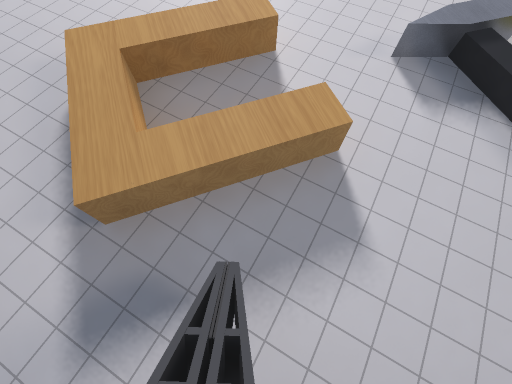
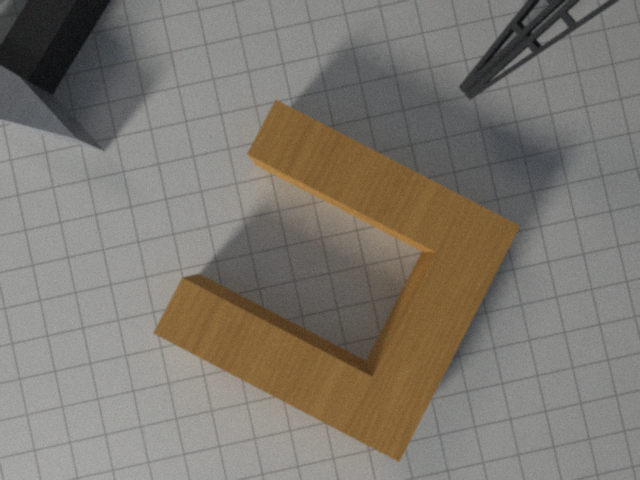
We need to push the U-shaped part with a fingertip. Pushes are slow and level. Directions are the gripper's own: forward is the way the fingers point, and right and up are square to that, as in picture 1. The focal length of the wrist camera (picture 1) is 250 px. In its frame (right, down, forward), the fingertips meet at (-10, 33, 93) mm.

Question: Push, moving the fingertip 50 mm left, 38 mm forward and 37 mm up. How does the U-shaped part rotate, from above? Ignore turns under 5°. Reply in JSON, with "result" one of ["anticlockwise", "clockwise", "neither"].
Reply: {"result": "clockwise"}
